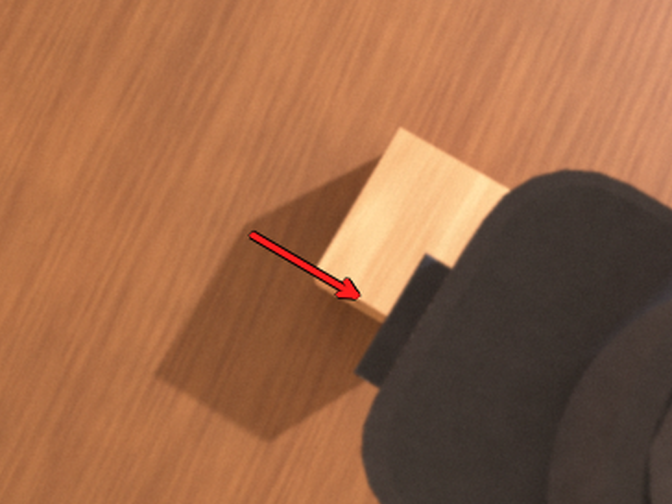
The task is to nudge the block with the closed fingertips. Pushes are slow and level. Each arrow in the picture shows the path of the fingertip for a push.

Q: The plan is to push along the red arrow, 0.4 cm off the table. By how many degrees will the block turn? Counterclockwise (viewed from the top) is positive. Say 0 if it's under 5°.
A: 42
